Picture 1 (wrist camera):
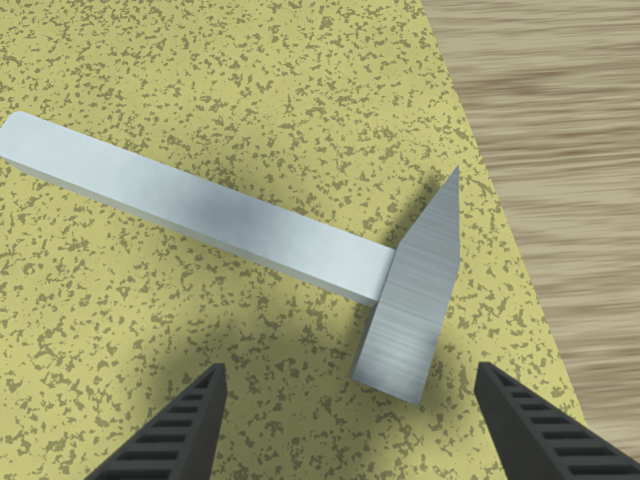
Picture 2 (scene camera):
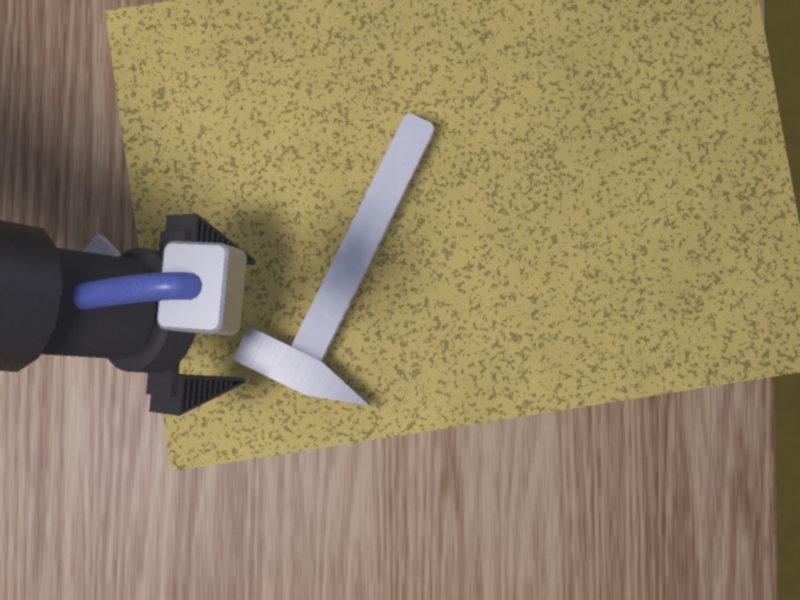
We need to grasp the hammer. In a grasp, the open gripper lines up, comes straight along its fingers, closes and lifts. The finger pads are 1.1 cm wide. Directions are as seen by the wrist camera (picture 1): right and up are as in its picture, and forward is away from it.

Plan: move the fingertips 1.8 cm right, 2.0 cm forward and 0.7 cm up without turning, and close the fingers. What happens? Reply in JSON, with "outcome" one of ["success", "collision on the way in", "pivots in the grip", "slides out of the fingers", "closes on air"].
{"outcome": "closes on air"}

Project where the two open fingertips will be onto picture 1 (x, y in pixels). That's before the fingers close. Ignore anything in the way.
(294, 337) and (507, 336)

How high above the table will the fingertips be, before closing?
3.4 cm
